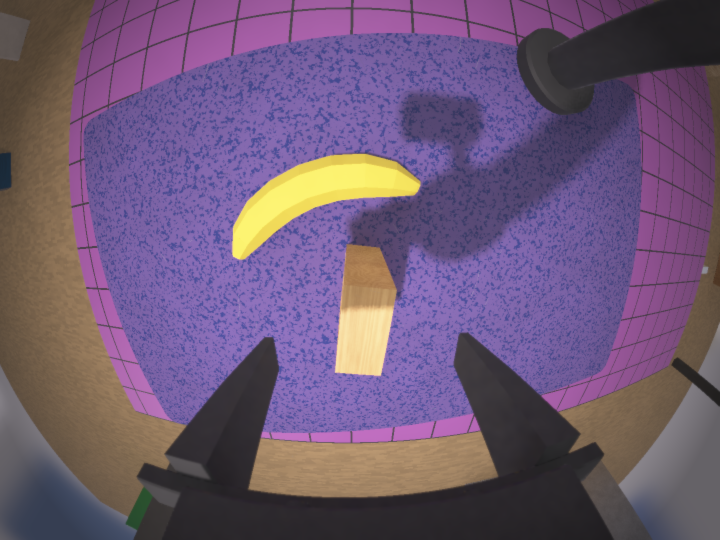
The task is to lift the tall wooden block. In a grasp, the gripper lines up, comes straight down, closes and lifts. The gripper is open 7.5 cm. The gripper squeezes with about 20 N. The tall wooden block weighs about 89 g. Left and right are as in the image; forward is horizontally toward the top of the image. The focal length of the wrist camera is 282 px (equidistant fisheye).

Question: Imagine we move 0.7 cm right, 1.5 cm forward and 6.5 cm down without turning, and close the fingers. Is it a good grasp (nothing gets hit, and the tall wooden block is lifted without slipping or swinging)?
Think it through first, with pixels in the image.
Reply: Open fingertips: (311, 269) and (434, 267)
Their height above the table: 6.9 cm
Way in: clear.
The fingers overlap it by 2.5 cm from their tips.
Width at the pads: 2.9 cm
Once gripped, the pads press on it head-on.
Weight: about 89 g
Center of mass: (361, 300), 2.7 cm horizontally from the middle of where it's gripped
The pads can hold that.
Answer: Yes.

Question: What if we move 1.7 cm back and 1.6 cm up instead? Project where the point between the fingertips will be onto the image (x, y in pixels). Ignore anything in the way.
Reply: (369, 409)

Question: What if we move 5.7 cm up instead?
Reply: (379, 480)
